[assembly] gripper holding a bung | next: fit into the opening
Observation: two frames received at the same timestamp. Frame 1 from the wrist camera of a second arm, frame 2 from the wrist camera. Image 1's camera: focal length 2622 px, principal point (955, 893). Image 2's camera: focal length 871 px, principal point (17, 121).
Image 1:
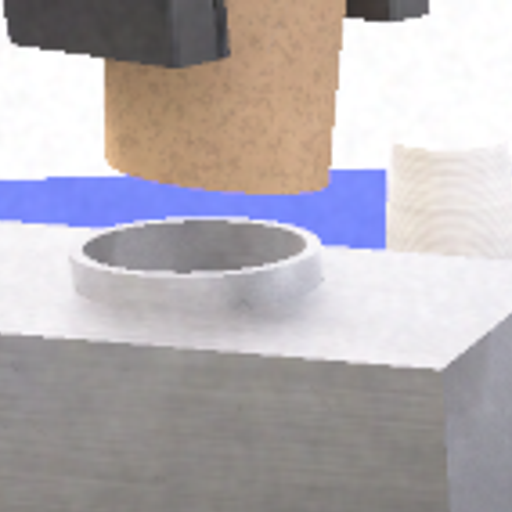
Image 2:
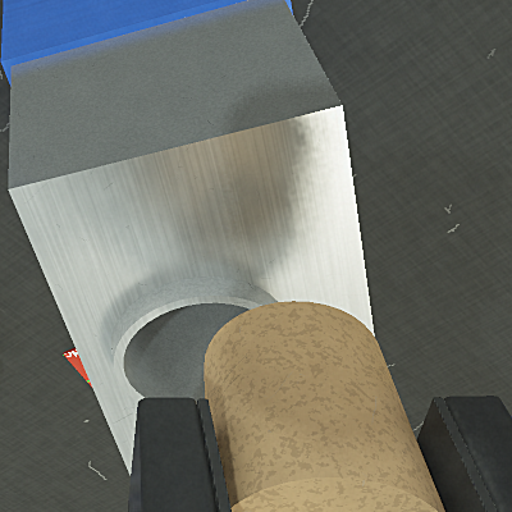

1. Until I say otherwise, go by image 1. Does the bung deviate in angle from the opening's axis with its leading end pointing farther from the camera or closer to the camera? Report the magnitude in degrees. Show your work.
Leading end at (218, 172)
10 mm back along its center line: (221, 81)
If it were straight, that would be at (210, 81)
The difference has a component of 0.7 px farther from the camera
At about 1.7 px/mm, that's 0.7 / 1.7 = 0.4 mm
Its back end leans asin(0.4 / 10) = 2° that way, so its leading end points closer to the camera
Final answer: closer, 2°

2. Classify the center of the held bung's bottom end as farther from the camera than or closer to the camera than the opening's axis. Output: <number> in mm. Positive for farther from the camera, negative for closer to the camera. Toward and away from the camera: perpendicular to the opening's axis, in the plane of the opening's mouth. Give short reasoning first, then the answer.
Image 1: leading end at (218, 172), opening at (195, 245)
Image 2: leading end at (291, 365), opening at (203, 359)
Let g be the gap along the axis, d the offset away from image 1's camera, and s the offset to the right in image 1
s ≈ 3.4 mm
In image 1 it looks 8.0 mm out along the axis: 0.97 g + 0.23 d = 8.0
In image 2 it looks 11.9 mm across the axis (right is positive): -0.88 d - 0.47 s = 11.9
Solving: g = 11.9 mm, d = -15.3 mm
Final answer: -15.3

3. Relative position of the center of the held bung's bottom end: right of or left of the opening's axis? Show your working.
Leading end at (218, 172), opening at (195, 245)
Gap along the axis ≈ 11.9 mm
Pushed straight in, it lands at (228, 276)
Its miss has a component of 29.5 px right
Scale that way ≈ 8.79 px/mm
Offset = 29.5 / 8.79 = 3.4 mm
Final answer: right

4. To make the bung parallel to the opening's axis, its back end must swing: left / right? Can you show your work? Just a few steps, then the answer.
Leading end at (218, 172)
10 mm back along its center line: (221, 81)
If it were straight, that would be at (210, 81)
The difference has a component of 11.2 px right
At about 9.26 px/mm, that's 11.2 / 9.26 = 1.2 mm
Its back end leans asin(1.2 / 10) = 7° that way, so its leading end points left
Final answer: left

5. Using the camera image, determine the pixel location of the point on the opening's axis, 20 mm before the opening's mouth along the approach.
(178, 74)

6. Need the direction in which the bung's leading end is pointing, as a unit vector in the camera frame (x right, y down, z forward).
[-0.14, 0.91, 0.39]

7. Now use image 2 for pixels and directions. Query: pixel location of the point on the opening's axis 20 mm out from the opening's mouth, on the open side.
(227, 469)

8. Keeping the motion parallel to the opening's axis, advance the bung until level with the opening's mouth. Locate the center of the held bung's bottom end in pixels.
(271, 303)

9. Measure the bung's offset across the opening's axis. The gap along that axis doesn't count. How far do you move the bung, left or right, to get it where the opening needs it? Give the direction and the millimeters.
12.5 mm left

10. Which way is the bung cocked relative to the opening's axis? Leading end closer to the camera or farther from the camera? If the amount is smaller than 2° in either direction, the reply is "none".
farther

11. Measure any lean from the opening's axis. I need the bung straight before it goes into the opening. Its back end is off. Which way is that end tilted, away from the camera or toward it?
Toward the camera.
